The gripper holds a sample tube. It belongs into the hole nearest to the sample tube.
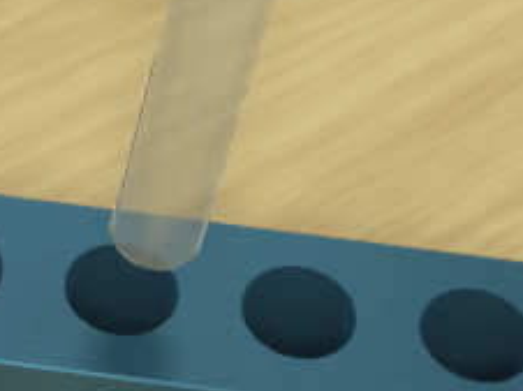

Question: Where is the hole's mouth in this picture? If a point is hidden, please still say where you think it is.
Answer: (121, 288)

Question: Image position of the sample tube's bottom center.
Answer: (153, 239)

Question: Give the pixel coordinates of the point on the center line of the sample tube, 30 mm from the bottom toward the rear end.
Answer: (209, 43)

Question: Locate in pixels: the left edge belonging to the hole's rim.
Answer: (65, 277)

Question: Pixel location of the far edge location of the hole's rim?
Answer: (131, 245)

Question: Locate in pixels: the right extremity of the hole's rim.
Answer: (178, 300)

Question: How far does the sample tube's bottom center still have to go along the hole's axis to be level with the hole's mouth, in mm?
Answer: 11.6 mm

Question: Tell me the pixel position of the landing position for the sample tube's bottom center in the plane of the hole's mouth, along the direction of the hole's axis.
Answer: (141, 297)

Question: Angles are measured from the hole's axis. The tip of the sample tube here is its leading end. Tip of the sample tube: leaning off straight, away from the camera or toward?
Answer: Toward

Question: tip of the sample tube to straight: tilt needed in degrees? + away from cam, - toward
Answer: +6°

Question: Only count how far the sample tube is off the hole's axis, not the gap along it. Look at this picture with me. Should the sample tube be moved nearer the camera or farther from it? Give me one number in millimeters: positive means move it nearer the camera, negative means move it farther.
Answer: -0.8 mm

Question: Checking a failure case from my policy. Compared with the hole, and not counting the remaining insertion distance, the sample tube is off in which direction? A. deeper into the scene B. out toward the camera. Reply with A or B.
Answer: B

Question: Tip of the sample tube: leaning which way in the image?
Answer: Left

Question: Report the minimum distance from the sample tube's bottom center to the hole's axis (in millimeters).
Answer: 2.7 mm
